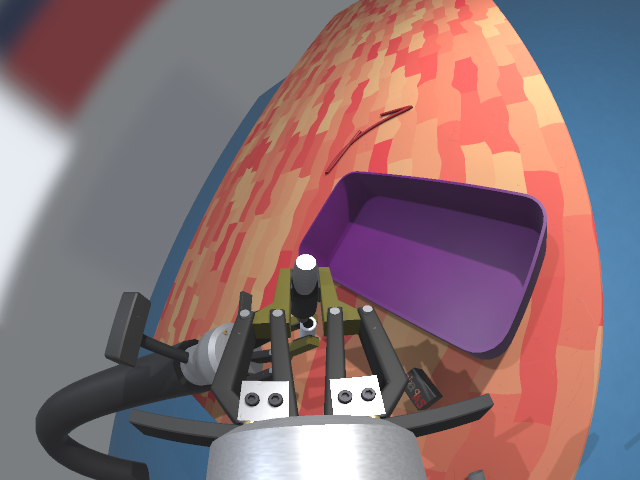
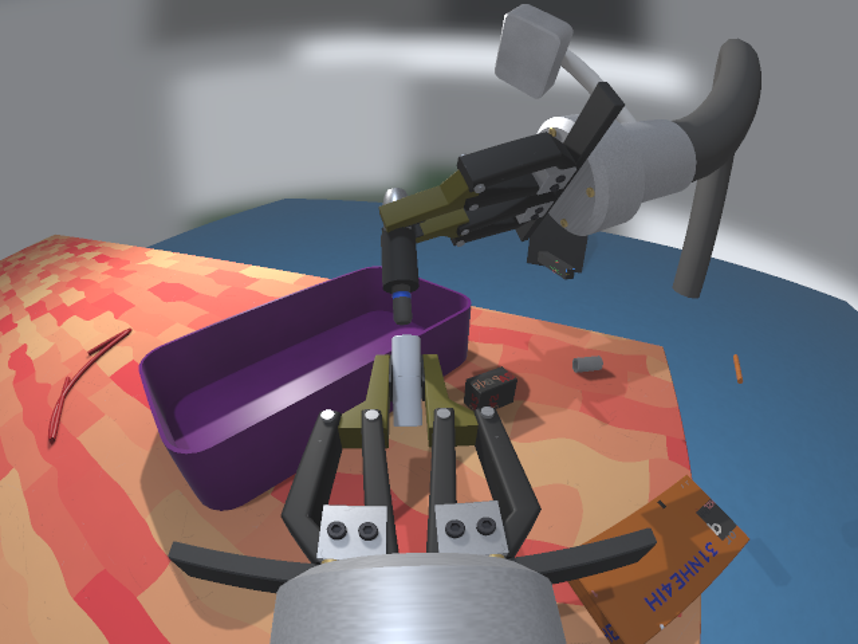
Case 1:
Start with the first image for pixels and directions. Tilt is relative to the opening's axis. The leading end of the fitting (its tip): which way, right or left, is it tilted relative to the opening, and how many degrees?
Left, 2°
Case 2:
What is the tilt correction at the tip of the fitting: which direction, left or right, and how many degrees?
Right, 2°
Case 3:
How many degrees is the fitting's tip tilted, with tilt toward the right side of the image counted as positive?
-2°
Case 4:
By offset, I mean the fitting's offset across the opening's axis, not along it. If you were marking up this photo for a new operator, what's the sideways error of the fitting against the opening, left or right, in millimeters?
Left, 4.2 mm
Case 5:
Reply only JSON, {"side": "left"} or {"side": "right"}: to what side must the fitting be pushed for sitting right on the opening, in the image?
{"side": "right"}
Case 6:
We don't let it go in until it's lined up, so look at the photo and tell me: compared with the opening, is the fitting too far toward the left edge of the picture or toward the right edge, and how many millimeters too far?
Toward the left edge, 4.2 mm
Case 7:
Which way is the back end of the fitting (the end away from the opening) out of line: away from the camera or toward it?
Away from the camera
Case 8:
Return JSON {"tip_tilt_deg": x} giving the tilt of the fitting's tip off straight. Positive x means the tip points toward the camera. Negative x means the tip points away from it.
{"tip_tilt_deg": 3}
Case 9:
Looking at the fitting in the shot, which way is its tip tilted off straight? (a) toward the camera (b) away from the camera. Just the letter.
a
